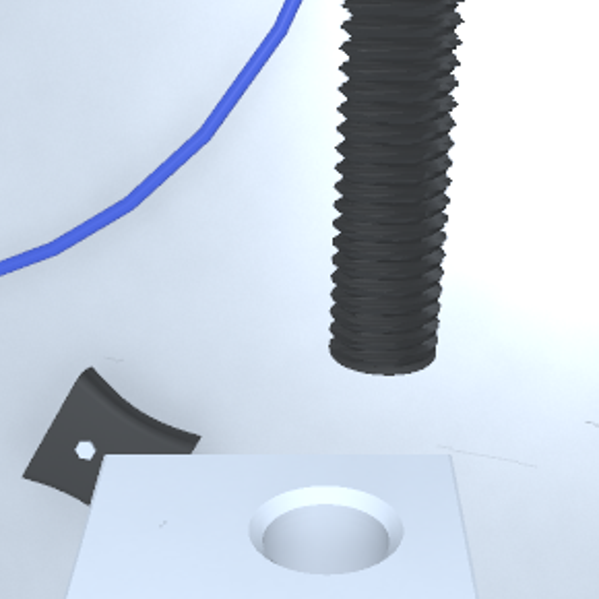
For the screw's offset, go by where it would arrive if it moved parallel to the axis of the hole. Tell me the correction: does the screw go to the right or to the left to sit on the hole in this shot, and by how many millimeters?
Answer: To the left, 4.7 millimeters

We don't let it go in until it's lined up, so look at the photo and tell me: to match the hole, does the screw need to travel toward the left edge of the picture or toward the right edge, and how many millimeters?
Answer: Toward the left edge, 4.7 mm

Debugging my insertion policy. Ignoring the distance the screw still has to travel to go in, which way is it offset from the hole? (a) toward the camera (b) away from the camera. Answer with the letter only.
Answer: b

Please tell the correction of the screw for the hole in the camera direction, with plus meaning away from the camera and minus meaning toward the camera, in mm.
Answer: -9.6 mm

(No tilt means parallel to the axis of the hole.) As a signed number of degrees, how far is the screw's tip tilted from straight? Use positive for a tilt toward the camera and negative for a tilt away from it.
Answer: +4°
